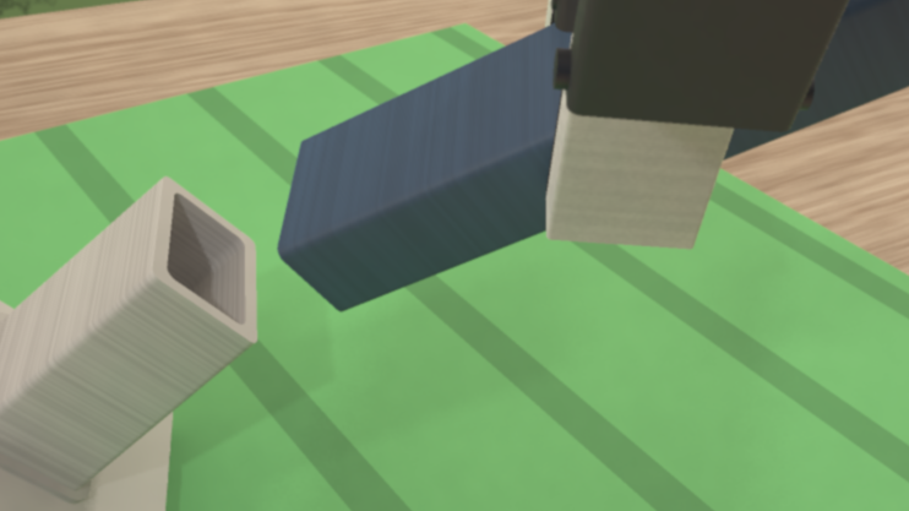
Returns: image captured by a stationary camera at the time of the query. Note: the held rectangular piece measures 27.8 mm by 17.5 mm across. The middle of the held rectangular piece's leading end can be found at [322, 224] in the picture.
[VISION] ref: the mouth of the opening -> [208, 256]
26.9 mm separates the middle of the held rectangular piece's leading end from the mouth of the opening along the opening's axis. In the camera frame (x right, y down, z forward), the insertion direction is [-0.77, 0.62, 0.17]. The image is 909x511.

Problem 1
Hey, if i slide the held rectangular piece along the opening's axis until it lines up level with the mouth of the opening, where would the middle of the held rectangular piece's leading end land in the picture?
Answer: [209, 319]
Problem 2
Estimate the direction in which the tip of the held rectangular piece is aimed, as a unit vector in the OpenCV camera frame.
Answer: [-0.88, 0.35, 0.32]
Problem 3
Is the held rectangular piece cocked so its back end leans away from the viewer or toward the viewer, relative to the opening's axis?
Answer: Toward
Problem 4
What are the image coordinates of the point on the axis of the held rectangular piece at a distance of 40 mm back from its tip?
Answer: [527, 135]
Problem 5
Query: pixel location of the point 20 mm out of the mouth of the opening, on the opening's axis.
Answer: [286, 190]
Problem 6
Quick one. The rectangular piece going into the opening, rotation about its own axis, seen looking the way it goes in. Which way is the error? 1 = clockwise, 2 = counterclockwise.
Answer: 2
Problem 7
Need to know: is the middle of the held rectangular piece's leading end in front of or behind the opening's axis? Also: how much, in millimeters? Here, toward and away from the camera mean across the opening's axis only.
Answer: In front, 16.6 mm
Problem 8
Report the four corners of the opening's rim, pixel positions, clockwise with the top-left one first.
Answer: [174, 189], [245, 242], [245, 328], [166, 274]
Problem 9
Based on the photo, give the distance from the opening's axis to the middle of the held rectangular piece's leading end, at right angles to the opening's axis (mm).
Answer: 18.7 mm
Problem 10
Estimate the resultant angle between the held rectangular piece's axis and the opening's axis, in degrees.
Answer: 19°
